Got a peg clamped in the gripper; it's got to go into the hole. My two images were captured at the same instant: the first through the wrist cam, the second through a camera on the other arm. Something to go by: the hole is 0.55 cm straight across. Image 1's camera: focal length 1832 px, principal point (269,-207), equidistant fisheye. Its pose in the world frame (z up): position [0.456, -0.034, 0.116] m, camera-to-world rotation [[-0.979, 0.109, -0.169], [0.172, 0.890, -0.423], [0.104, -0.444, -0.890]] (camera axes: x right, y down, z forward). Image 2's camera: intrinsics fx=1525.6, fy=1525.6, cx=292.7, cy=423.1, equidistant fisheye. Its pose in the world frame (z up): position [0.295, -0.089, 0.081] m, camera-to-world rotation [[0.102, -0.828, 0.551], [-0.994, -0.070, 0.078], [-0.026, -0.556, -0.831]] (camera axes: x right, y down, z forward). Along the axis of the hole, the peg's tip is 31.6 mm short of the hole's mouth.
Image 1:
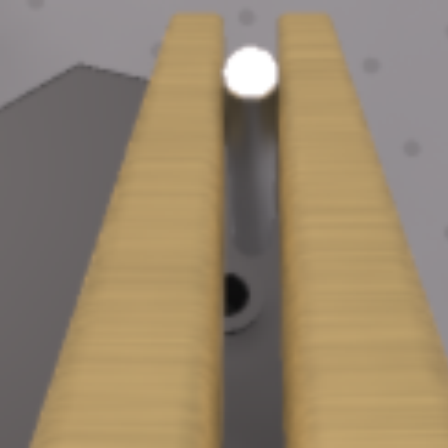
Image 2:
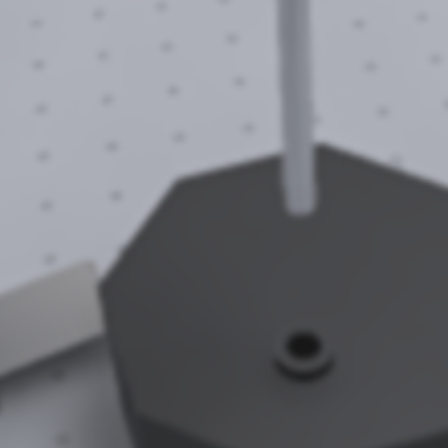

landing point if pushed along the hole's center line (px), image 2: (304,346)
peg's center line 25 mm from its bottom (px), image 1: (251,187)
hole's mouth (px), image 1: (226,294)
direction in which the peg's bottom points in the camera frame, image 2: [0.03, 0.64, 0.77]
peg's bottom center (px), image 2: (299,205)
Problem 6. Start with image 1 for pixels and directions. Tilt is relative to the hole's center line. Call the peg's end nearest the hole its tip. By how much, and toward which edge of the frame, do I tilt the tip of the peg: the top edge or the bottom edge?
2° toward the bottom edge
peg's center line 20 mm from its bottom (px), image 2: (295,87)
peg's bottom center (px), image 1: (252,238)
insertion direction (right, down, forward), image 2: [0.03, 0.56, 0.83]
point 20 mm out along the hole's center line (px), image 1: (241,261)
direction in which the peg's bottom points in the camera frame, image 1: [-0.01, 0.42, 0.91]
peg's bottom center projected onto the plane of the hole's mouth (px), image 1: (227,293)
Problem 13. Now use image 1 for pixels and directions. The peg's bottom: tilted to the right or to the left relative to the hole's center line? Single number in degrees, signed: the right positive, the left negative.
6
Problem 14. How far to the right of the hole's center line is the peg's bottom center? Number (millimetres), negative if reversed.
0
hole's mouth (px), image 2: (304,345)
